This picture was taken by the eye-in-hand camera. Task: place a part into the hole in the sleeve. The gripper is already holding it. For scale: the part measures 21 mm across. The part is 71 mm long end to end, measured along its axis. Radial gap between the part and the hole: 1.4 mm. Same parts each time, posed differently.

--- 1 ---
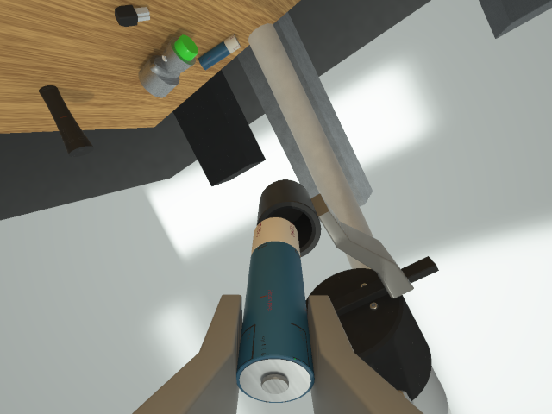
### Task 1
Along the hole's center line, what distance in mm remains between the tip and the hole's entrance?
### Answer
6.8 mm

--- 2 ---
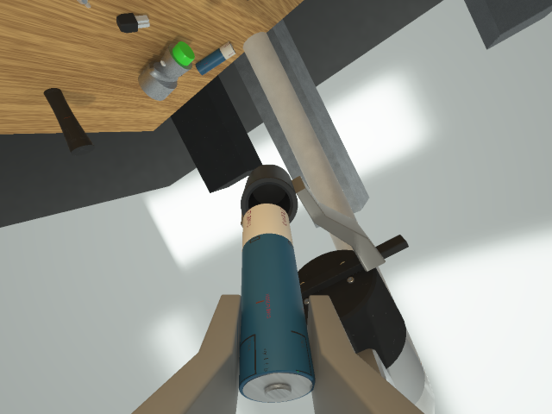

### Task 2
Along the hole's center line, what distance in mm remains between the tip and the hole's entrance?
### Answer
31.1 mm

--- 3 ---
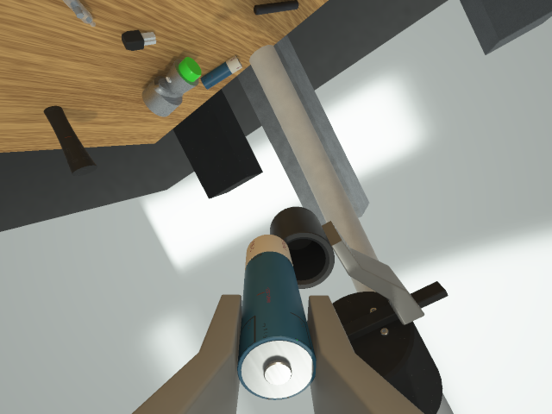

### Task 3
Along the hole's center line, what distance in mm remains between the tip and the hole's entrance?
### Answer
2.2 mm

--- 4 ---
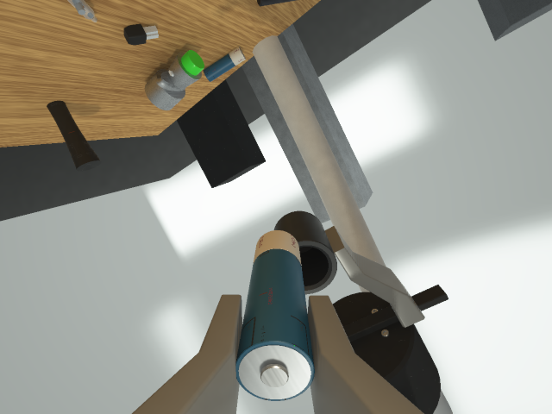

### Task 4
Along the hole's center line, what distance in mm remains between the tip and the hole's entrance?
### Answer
3.3 mm

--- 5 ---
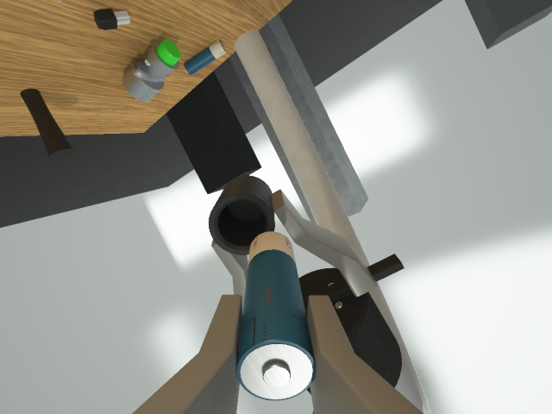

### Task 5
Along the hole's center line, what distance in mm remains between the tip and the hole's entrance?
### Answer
3.3 mm

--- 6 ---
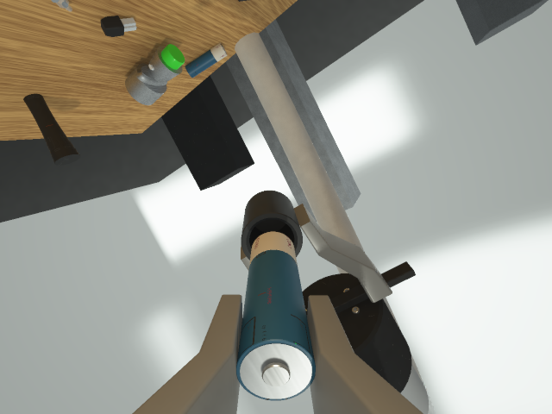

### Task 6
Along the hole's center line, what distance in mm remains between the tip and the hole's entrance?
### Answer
10.5 mm

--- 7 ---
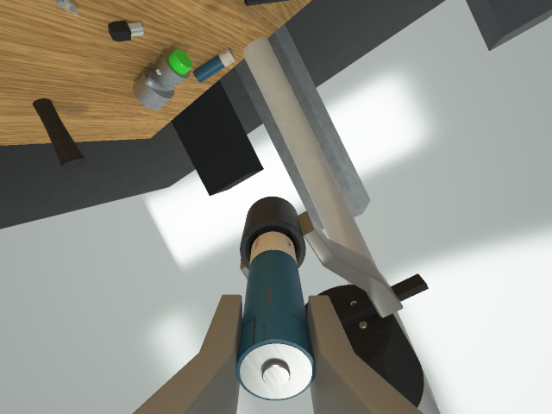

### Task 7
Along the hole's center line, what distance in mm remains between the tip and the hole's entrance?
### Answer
0.2 mm

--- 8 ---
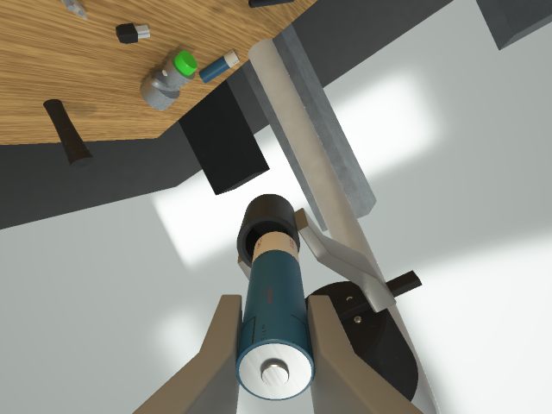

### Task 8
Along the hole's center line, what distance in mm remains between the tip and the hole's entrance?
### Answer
6.3 mm
